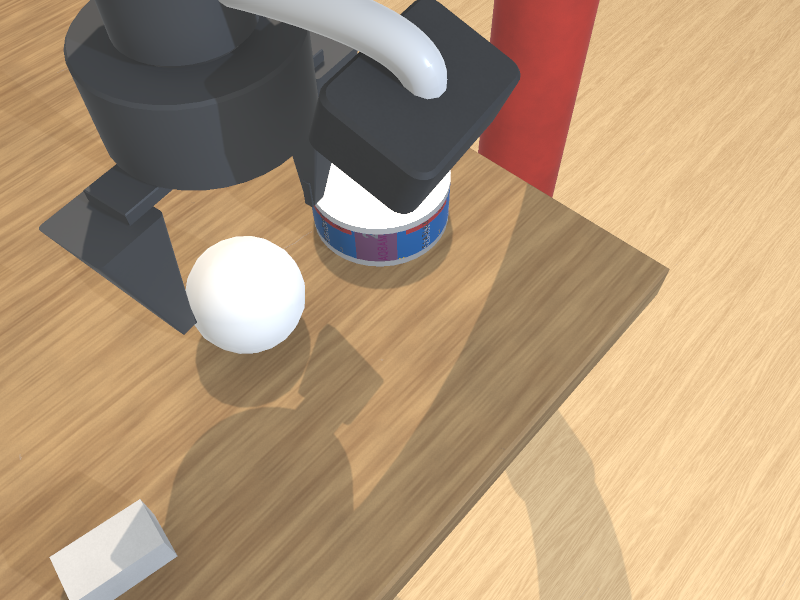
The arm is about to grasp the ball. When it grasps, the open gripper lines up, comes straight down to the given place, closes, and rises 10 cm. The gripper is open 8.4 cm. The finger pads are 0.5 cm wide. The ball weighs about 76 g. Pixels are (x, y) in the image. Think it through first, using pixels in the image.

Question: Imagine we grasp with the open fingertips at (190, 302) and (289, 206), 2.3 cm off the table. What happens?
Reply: Way in: a finger hits the ball at (186, 288).
Answer: A finger hits the ball on the way in.
